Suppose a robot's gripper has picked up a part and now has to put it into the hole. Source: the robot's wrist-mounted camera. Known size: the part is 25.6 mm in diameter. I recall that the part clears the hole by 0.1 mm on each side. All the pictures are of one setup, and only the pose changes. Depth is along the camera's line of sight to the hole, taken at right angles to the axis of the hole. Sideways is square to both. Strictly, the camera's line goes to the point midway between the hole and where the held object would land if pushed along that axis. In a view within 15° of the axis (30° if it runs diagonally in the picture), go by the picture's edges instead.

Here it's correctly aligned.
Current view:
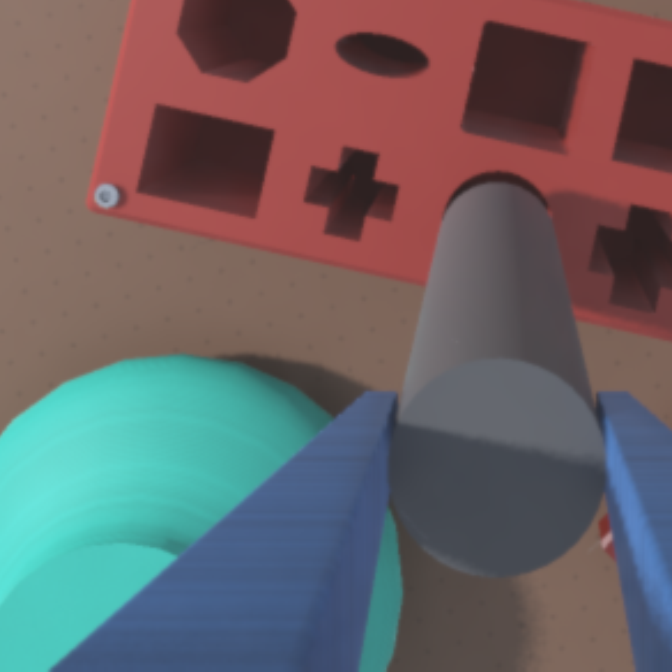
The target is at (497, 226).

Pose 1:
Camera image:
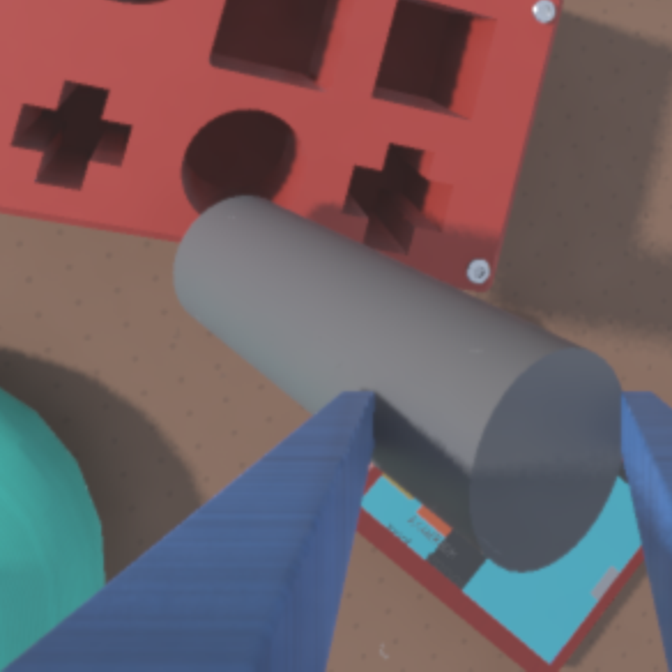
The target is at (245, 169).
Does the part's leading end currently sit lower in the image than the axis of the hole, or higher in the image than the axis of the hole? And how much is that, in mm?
Lower, 15 mm
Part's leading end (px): (237, 260)

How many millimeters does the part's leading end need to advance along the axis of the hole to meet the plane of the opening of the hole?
Unclear from nearly end-on: probably 0 to 20 mm. A look from the side would help.

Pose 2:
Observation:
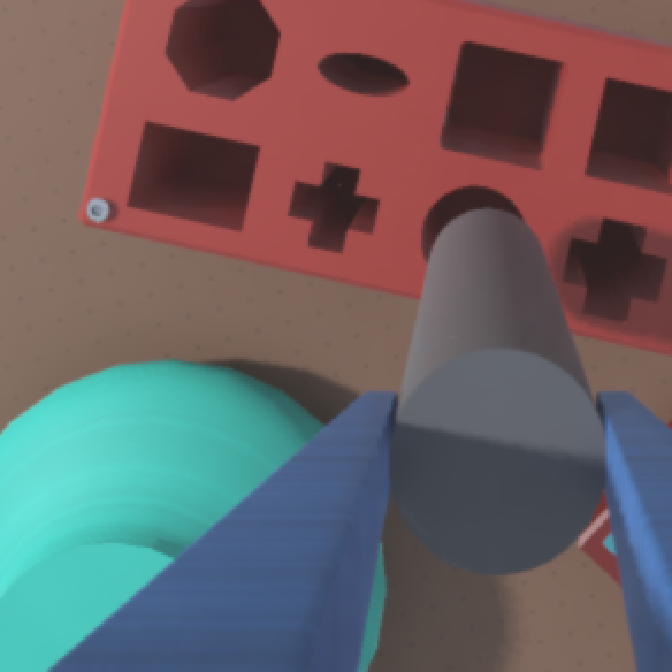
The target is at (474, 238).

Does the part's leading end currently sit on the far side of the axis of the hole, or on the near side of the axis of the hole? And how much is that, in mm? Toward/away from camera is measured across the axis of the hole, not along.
0 mm

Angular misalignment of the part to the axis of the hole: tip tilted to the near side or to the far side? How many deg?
Far side, 5 degrees
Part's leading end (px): (487, 268)
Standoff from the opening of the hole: 20 mm

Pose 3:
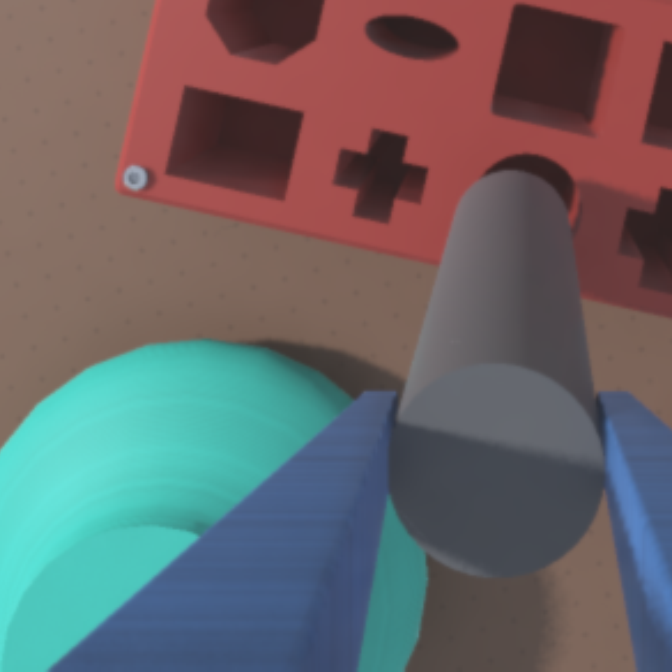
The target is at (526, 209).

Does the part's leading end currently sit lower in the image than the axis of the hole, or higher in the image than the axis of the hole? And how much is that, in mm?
Lower, 1 mm

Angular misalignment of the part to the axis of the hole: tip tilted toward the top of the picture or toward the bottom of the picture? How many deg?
Up, 2 degrees
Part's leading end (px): (511, 228)

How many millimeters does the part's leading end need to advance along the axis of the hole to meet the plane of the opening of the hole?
Unclear from nearly end-on: probably 0 to 18 mm. A look from the side would help.

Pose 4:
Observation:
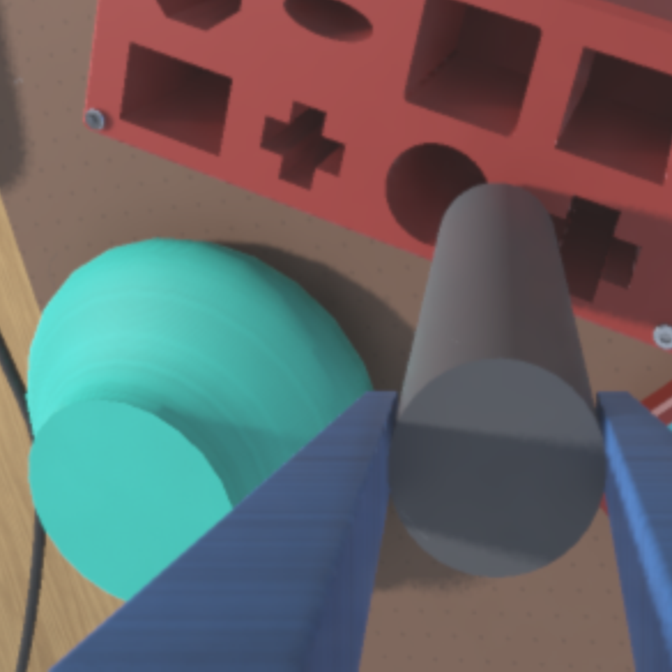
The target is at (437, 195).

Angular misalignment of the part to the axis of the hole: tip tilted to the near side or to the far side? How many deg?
Far side, 19 degrees
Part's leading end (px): (497, 240)
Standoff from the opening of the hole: 6 mm

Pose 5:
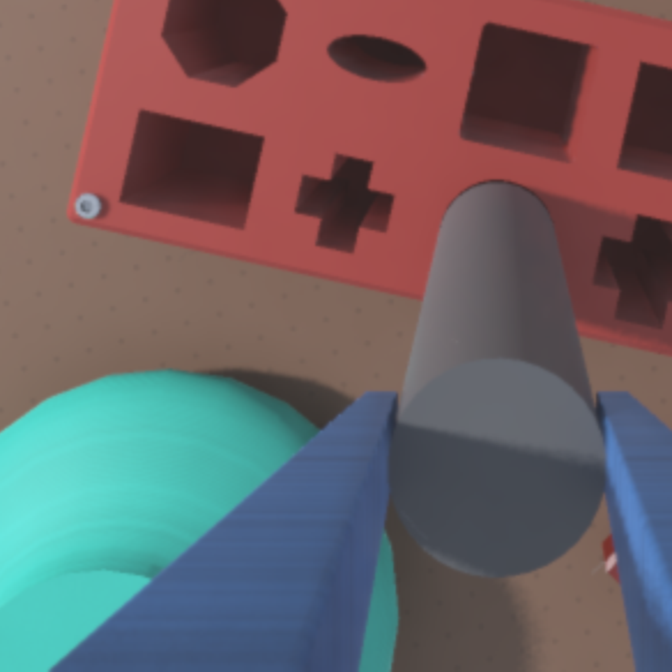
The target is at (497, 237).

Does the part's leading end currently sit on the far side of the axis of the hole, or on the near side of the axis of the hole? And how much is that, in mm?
0 mm

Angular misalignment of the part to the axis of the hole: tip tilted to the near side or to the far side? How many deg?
0 degrees
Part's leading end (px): (497, 240)
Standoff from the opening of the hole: 2 mm

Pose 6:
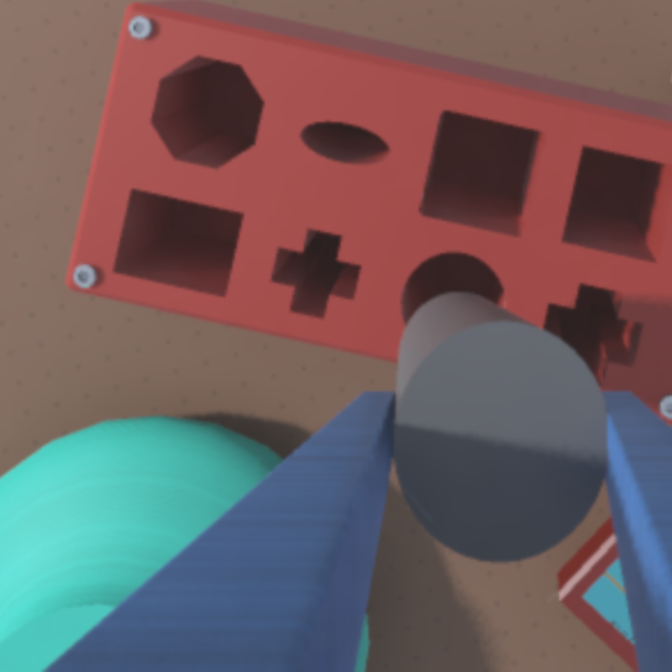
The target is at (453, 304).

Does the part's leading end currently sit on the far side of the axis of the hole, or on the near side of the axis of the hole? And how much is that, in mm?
0 mm

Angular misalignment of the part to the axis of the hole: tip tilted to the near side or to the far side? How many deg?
Far side, 18 degrees
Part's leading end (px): (458, 355)
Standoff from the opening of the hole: 28 mm

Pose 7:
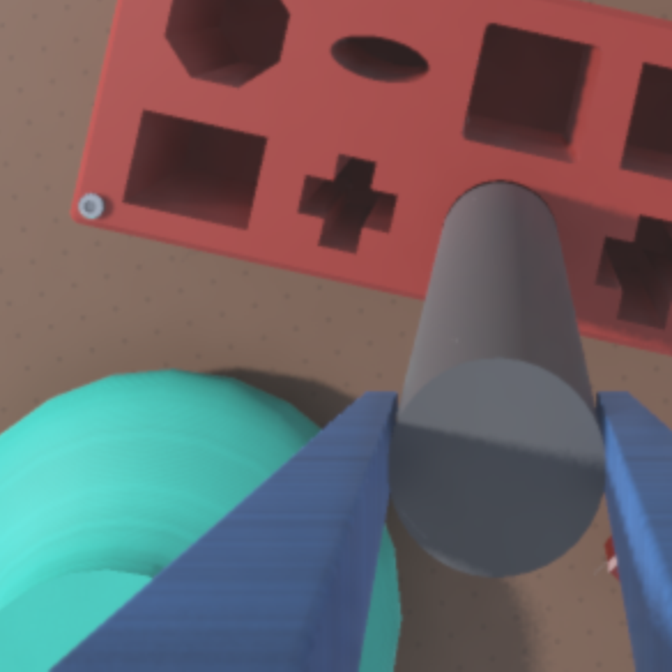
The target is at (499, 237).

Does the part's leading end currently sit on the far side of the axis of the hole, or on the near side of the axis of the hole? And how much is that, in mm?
0 mm

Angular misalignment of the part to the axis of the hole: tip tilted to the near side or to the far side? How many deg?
0 degrees
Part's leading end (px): (499, 241)
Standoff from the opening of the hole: 3 mm
